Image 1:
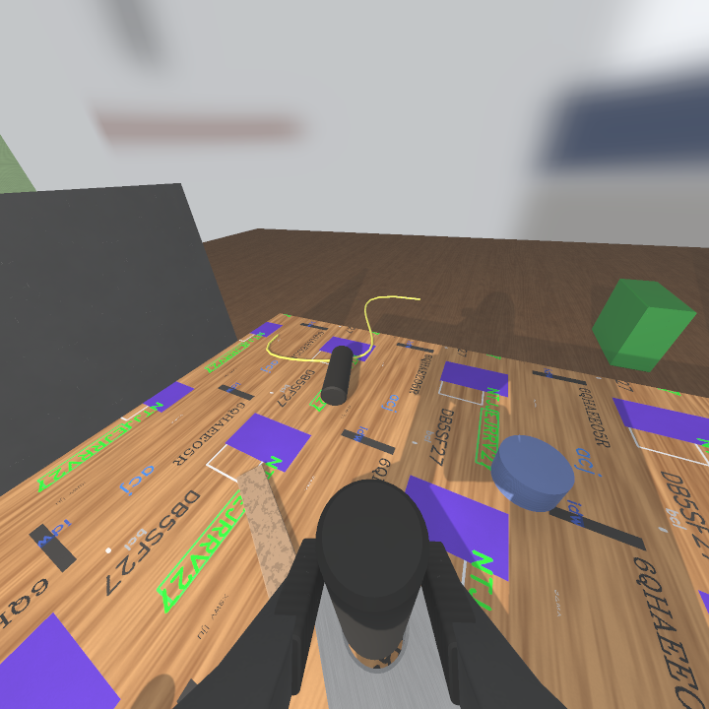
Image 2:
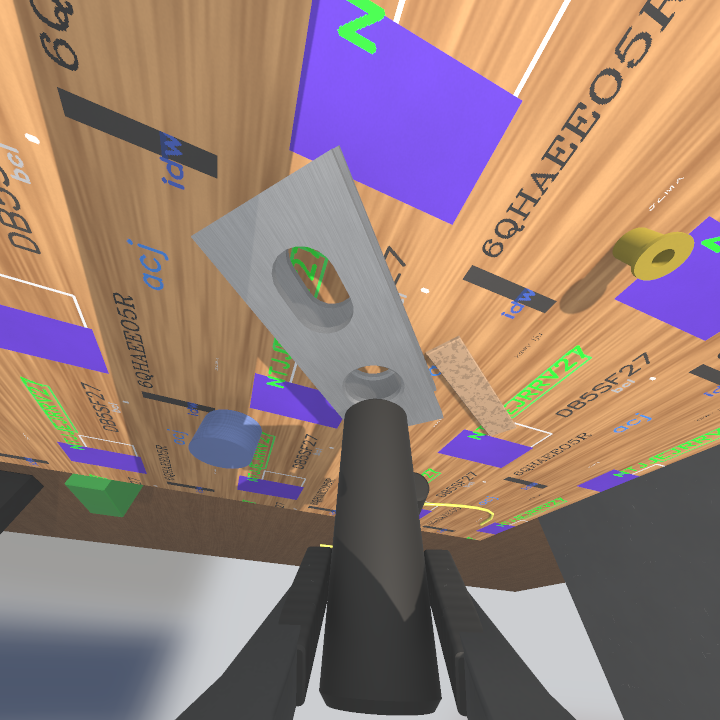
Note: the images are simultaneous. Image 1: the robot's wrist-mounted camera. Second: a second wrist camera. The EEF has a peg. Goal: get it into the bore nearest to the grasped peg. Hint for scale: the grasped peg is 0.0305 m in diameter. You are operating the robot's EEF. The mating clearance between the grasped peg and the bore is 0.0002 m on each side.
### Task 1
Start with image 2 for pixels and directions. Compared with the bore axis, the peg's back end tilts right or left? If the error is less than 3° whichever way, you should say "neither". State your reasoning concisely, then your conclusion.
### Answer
Tip at (375, 416)
50 mm back along its center line: (377, 533)
If it were straight, that would be at (377, 533)
The difference has a component of 0.0 px right
At about 2.86 px/mm, that's 0.0 / 2.86 = 0.0 mm
Its back end leans asin(0.0 / 50) = 0° that way
=> neither
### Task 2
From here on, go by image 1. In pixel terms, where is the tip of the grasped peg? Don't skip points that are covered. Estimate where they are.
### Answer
(372, 609)
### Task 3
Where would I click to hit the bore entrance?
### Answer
(374, 619)
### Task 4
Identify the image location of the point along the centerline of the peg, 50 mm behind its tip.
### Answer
(372, 574)
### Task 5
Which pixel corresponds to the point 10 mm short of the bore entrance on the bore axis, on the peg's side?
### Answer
(374, 615)
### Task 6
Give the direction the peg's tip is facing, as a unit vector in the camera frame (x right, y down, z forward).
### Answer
[0.04, 0.82, 0.58]
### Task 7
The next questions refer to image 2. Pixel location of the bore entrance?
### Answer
(373, 388)
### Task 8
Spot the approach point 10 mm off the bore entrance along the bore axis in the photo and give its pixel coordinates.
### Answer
(373, 402)
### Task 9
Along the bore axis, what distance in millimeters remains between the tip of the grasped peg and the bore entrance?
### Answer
18.0 mm
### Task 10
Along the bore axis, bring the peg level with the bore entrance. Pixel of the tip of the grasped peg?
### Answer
(375, 388)
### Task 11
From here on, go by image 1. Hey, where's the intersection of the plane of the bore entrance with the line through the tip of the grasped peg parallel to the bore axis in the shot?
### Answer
(372, 618)
